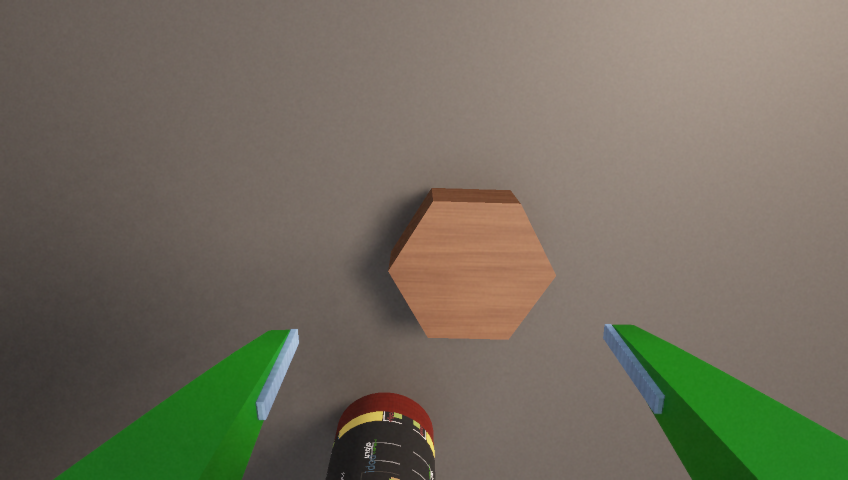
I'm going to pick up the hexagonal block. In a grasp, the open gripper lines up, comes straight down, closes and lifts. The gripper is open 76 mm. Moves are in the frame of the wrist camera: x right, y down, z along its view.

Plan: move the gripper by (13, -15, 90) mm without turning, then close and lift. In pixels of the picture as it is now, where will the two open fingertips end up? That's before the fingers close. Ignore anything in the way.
(379, 260) and (561, 257)

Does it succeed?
Yes
